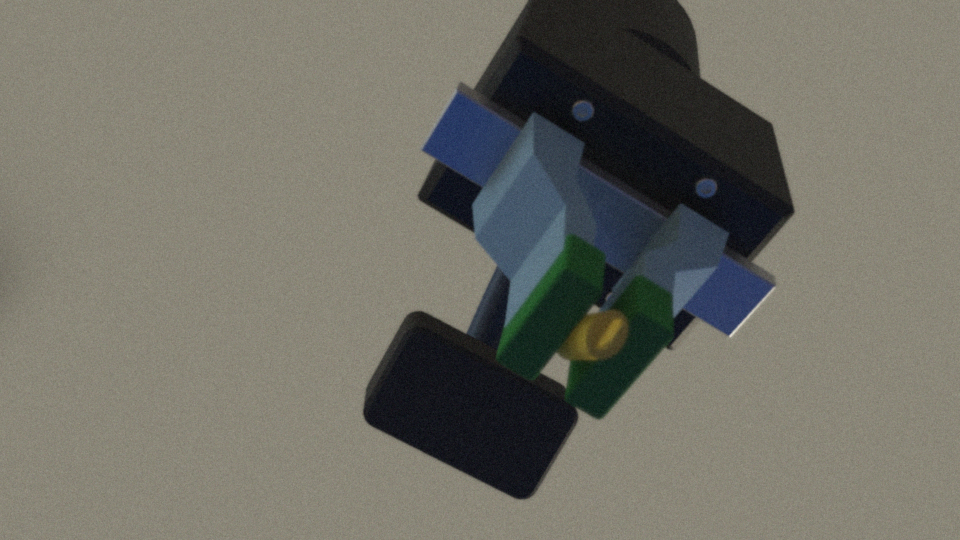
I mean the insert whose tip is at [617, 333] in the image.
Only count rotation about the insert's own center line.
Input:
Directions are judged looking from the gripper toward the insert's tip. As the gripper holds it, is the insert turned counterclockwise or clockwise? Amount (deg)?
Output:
5° counterclockwise
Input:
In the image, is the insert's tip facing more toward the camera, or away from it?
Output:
toward
